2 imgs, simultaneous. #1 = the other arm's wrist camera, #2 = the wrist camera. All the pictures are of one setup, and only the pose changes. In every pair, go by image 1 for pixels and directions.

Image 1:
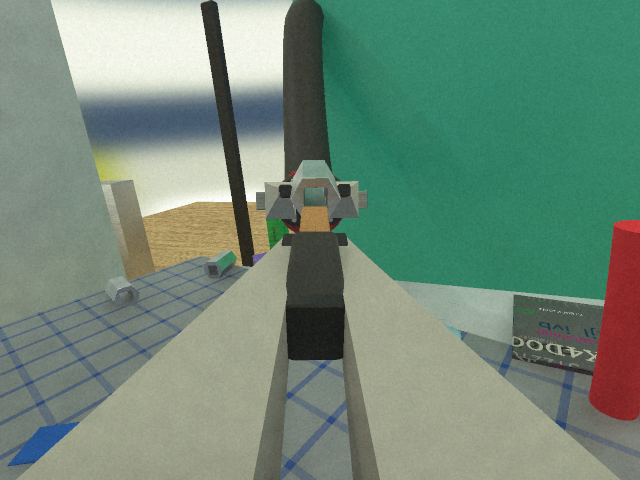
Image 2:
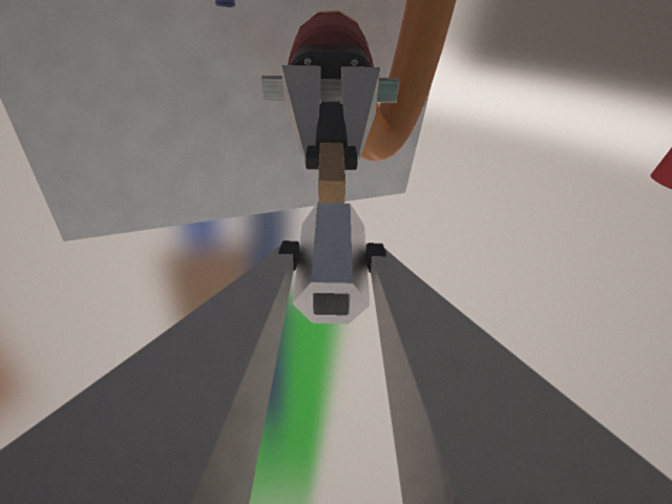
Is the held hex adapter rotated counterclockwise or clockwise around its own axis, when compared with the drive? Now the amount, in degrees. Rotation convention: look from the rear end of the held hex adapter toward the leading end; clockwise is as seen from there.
0°
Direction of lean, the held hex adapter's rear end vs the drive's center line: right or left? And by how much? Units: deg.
left, 1°
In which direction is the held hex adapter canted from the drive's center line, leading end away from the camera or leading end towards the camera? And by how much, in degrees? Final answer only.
away, 2°
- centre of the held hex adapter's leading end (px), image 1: [315, 199]
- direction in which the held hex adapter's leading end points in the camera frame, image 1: [0.04, 0.43, -0.90]

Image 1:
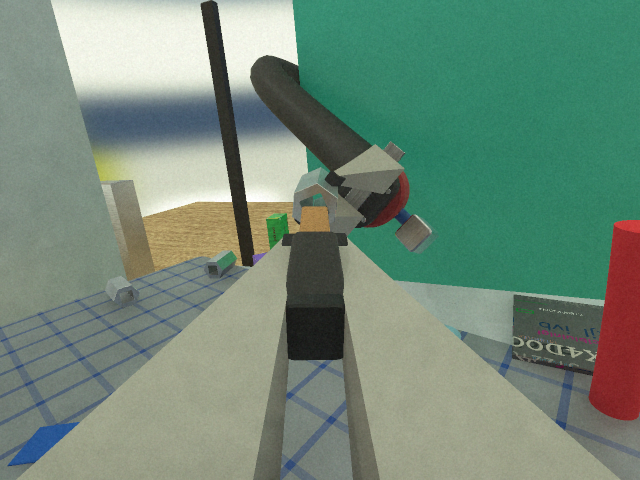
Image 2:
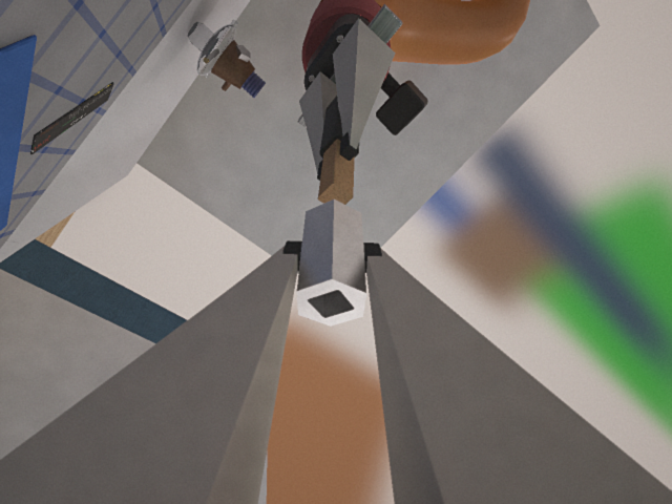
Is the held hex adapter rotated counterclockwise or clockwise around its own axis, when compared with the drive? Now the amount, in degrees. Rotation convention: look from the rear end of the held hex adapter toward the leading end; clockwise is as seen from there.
clockwise, 24°
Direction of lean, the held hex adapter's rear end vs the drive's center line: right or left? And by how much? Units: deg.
right, 4°
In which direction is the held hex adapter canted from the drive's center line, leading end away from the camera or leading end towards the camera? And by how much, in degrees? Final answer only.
0°
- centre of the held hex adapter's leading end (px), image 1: [314, 207]
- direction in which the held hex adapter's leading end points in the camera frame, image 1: [-0.05, 0.39, -0.92]

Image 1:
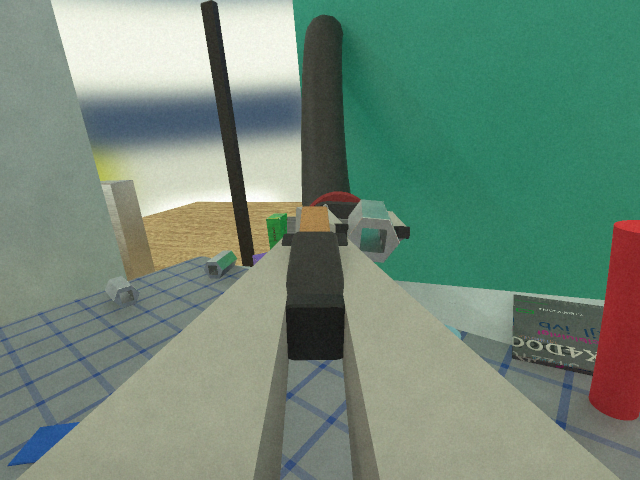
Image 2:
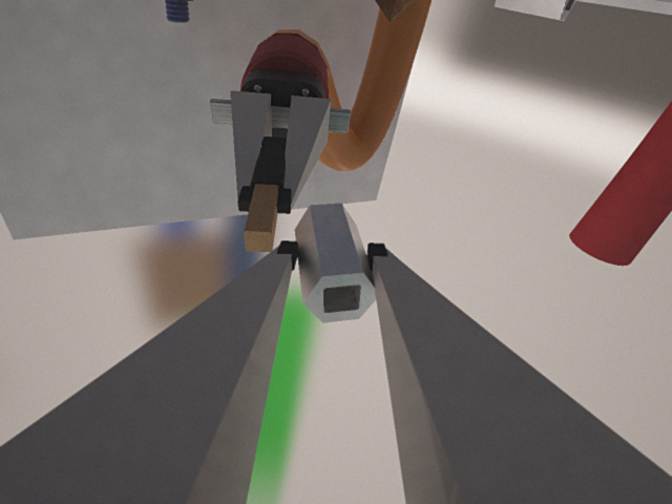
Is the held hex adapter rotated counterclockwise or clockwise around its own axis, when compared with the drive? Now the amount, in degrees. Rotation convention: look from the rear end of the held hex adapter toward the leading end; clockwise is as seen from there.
counterclockwise, 4°
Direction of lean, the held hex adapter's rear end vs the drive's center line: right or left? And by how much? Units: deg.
right, 5°
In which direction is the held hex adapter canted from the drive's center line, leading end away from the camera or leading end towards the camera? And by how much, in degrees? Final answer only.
towards, 6°
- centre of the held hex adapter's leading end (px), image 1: [373, 240]
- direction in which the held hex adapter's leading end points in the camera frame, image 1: [-0.10, 0.32, -0.94]

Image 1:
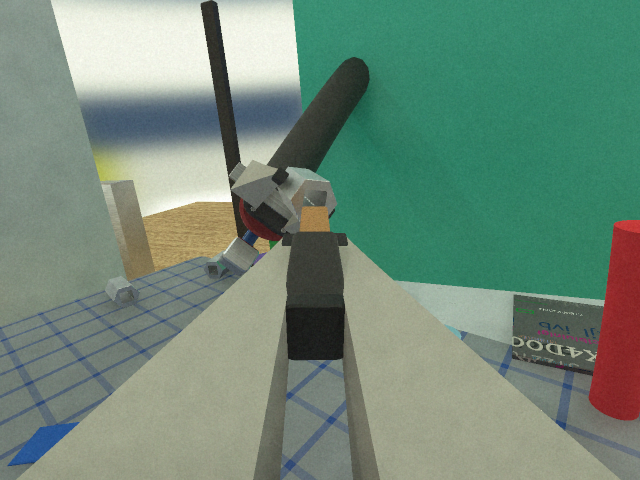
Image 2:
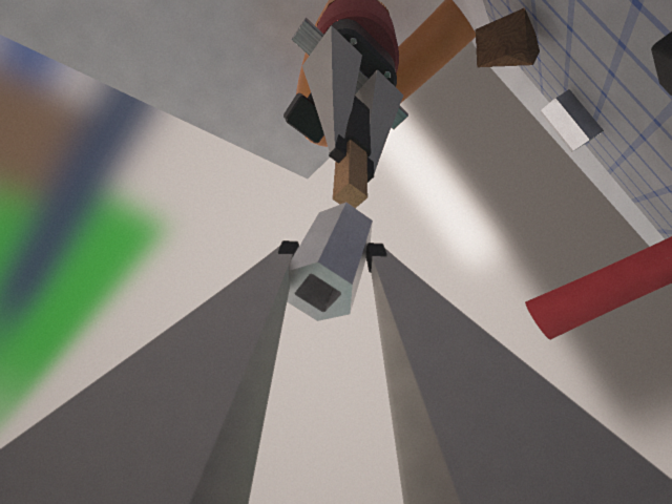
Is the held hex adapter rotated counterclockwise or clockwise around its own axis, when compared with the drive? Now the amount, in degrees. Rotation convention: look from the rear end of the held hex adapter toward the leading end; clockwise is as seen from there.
counterclockwise, 10°
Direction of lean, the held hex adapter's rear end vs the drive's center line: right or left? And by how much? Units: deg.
left, 16°
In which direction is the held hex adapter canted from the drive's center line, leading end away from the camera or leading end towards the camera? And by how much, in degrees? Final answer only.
towards, 2°
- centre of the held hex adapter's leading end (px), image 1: [314, 201]
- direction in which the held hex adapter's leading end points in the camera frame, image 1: [0.30, 0.34, -0.89]

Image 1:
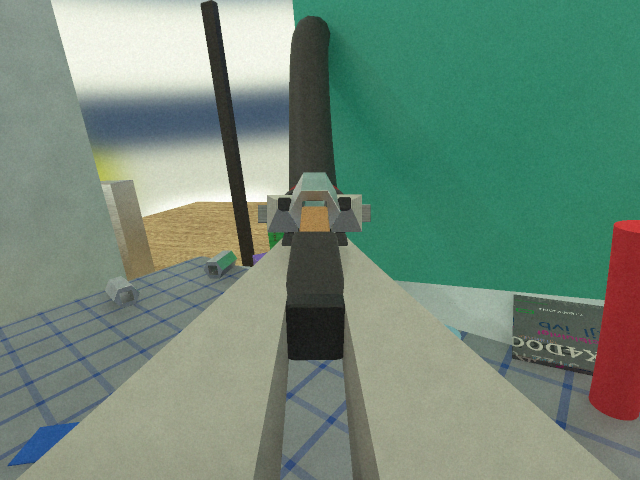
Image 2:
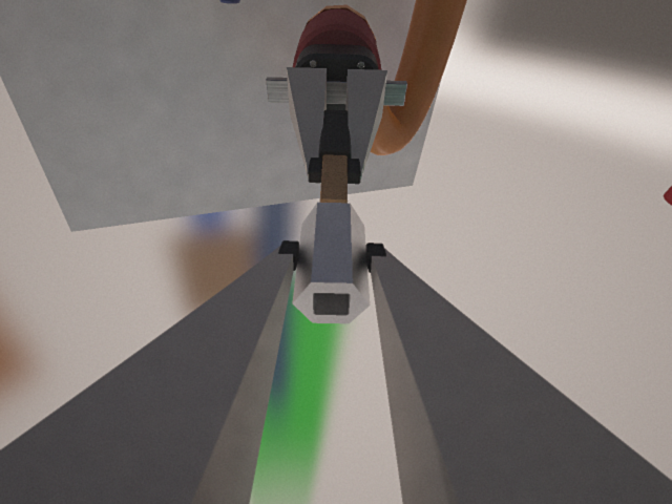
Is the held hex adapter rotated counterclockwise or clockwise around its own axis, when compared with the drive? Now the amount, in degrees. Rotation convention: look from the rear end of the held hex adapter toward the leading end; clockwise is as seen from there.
0°
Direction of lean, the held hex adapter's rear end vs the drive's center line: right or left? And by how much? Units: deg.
0°
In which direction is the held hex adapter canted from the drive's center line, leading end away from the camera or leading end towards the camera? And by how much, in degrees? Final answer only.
0°
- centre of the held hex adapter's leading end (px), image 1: [314, 212]
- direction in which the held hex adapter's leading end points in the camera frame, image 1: [0.02, 0.39, -0.92]
